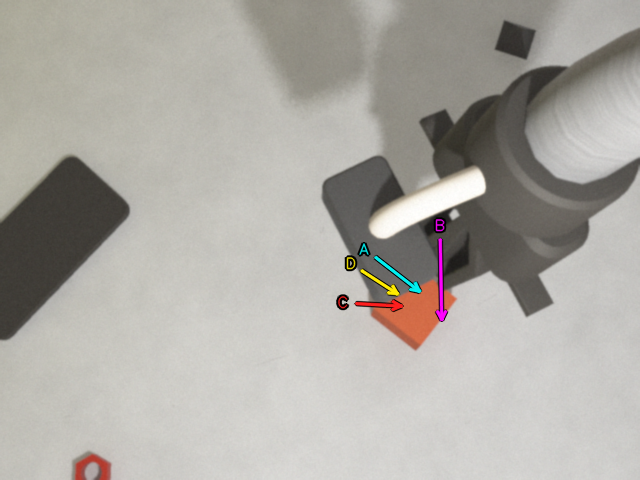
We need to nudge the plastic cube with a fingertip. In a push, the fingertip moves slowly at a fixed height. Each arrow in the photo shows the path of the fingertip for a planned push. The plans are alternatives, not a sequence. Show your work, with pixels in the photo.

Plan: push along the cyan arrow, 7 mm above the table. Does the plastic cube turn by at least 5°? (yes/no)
Center of mass: (412, 307)
Path: (375, 257) to (419, 291)
Looking along the push, its line passes 17 mm left of the center of mass.
Pushing on the left turns it clockwise.
Answer: yes

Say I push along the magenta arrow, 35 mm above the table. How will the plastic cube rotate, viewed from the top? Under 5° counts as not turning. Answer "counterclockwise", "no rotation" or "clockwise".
Center of mass: (412, 307)
Path: (440, 239) to (441, 319)
Looking along the push, its line passes 22 mm left of the center of mass.
Pushing on the left turns it clockwise.
Answer: clockwise
